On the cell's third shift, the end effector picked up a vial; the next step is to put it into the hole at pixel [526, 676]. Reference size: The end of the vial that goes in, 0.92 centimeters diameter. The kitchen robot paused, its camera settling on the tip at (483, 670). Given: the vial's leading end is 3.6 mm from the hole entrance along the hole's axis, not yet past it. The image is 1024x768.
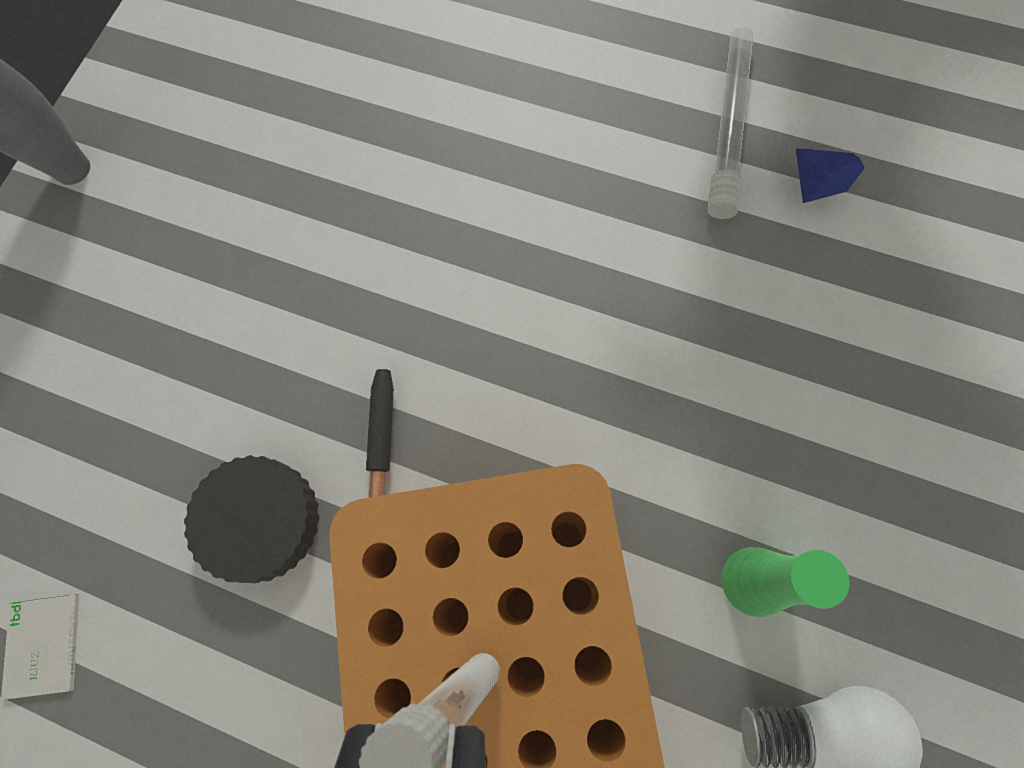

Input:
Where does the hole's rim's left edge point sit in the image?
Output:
(507, 676)

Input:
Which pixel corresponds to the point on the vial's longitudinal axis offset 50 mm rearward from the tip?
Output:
(445, 711)

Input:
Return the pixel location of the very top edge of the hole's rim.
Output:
(525, 656)

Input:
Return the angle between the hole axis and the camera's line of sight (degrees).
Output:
7°

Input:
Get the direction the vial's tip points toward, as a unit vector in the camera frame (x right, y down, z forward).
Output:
[0.11, 0.24, 0.96]

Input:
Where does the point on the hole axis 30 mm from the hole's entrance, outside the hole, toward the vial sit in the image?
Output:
(521, 692)

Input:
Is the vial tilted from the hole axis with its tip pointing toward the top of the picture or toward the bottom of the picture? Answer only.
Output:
up

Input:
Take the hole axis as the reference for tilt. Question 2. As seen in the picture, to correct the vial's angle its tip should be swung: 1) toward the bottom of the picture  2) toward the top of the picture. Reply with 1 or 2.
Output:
1

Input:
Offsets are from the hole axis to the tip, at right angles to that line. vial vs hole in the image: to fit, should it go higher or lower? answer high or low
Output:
low

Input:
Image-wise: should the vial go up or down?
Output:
Down

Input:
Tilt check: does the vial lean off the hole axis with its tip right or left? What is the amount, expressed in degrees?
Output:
right, 3°

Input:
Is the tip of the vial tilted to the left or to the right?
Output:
The tip is tilted to the right.
